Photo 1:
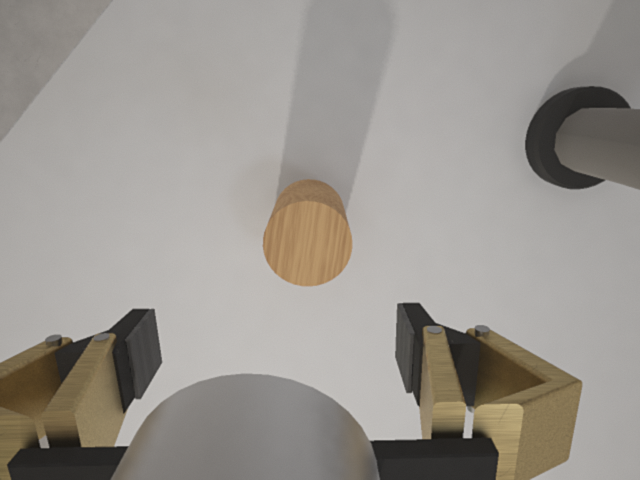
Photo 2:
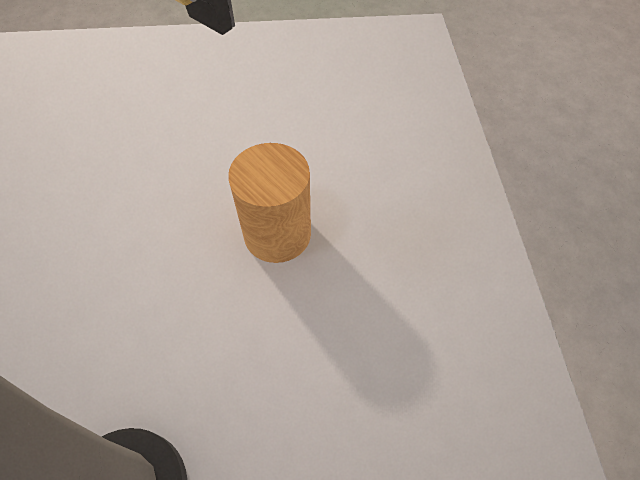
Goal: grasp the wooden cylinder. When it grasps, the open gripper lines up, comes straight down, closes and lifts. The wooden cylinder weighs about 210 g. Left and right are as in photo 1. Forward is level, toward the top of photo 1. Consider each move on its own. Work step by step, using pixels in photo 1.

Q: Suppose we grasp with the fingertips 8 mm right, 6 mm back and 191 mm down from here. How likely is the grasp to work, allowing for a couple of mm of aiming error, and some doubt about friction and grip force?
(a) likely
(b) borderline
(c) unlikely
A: Open fingertips: [251, 221] and [364, 218]
Their height above the table: 74 mm
Way in: clear.
The fingers overlap it by 22 mm from their tips.
Width at the pads: 67 mm
Once gripped, the pads press on it about 5° from head-on.
Weight: about 210 g
Center of mass: [308, 227], 14 mm horizontally from the middle of where it's gripped
The pads can hold that.
Answer: a

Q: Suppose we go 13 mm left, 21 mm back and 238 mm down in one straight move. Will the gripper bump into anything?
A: Path of the gripper's tip: [277, 333] to [284, 222]
Height above the table: 266 mm to 28 mm
After 170 mm, a finger hits the wooden cylinder at [343, 222].
Answer: Yes.
